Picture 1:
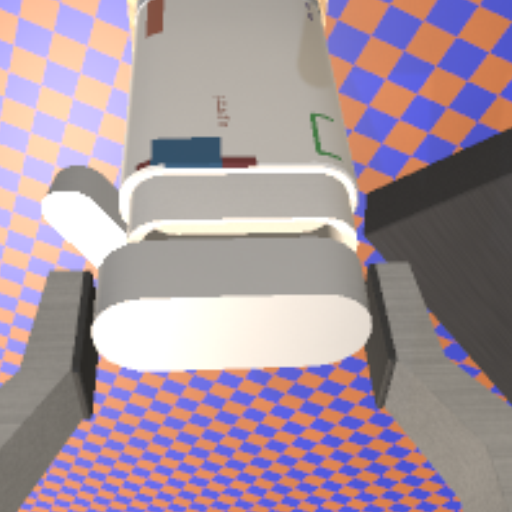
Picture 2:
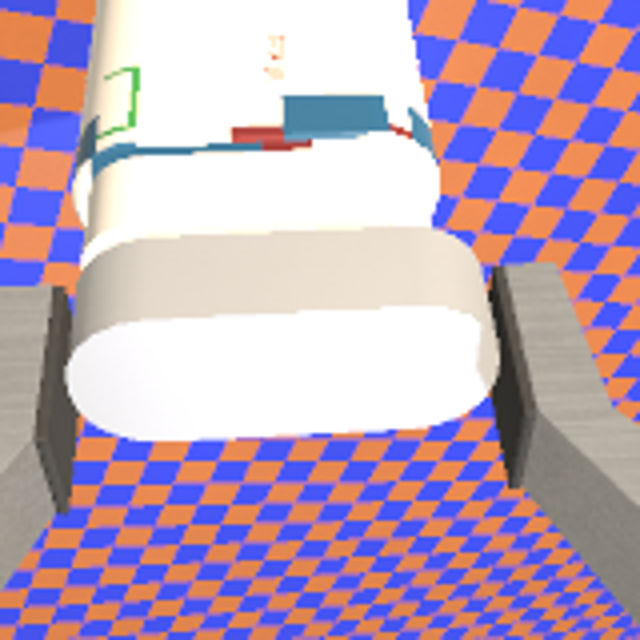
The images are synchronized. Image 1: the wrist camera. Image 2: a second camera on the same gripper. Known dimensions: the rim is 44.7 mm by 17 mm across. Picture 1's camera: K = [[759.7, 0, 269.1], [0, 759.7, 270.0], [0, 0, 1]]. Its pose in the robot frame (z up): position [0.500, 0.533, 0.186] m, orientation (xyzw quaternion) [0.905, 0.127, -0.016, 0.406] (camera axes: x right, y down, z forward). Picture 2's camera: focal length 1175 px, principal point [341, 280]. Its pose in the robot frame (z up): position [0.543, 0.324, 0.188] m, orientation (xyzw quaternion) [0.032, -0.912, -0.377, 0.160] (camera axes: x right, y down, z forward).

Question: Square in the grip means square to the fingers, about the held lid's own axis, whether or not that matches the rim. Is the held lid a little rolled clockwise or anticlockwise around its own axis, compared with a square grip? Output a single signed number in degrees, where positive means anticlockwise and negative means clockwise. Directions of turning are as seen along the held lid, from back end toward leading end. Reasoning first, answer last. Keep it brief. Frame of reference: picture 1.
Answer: Across its leading end, its midline runs from [99, 279] to [359, 273]
Square in the fingers, that would run from [99, 279] to [359, 273]
So it's rolled about 0°
Answer: 0

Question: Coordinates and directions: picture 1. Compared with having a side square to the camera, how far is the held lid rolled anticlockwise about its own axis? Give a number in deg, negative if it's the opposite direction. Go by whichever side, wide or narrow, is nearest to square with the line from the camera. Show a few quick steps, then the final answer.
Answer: Across its leading end, its midline runs from [99, 279] to [359, 273]
Square to the camera, that would run from [99, 282] to [360, 271]
So it's rolled about 2° clockwise
Answer: -2

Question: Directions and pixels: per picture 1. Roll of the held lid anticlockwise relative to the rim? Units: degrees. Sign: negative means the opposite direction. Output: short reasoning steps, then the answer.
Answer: Across its leading end, its midline runs from [99, 279] to [359, 273]
Matched to the rim, that would run from [99, 279] to [359, 273]
So it's rolled about 0°
Answer: 0

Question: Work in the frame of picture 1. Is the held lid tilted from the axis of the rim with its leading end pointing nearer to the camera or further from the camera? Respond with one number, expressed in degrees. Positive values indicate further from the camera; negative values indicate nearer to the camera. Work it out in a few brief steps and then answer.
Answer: Leading end at [231, 276]
10 mm back along its center line: [233, 318]
If it were straight, that would be at [233, 318]
The difference has a component of 0.7 px further from the camera
At about 3.45 px/mm, that's 0.7 / 3.45 = 0.2 mm
Its back end leans asin(0.2 / 10) = 1° that way, so its leading end points nearer to the camera
Answer: -1

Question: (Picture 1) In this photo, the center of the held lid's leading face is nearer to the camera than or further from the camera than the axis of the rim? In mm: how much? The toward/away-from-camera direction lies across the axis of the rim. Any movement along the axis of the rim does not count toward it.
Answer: 0.9 mm further

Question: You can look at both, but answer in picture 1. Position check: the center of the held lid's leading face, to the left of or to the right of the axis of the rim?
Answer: left

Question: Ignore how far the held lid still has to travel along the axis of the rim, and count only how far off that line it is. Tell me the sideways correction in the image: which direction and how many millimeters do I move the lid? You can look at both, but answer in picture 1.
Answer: Right, 2.5 mm

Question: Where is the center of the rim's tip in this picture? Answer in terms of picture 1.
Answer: [242, 250]

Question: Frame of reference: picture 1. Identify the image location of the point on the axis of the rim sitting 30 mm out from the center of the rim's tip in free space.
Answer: [251, 380]

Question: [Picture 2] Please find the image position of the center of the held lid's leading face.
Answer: [281, 294]

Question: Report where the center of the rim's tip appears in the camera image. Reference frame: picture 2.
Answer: [260, 267]

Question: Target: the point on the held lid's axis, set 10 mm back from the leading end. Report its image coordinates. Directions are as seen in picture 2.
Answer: [284, 354]

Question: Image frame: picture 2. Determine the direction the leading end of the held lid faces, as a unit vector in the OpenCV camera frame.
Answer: [-0.07, -0.71, 0.70]

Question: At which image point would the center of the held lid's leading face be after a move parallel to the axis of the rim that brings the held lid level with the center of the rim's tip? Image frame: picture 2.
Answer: [279, 260]

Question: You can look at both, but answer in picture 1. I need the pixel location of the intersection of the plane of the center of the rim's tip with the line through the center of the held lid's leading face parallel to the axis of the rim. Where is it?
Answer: [230, 254]
